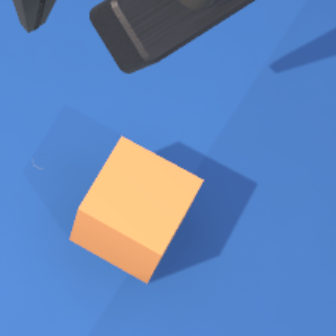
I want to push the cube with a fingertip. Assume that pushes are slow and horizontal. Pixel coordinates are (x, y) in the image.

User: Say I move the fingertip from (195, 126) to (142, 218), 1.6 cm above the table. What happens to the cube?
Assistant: It slides, and turns clockwise by about 20° (seen from above).

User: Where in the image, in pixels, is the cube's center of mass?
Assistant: (134, 210)

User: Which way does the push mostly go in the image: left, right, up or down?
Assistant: down
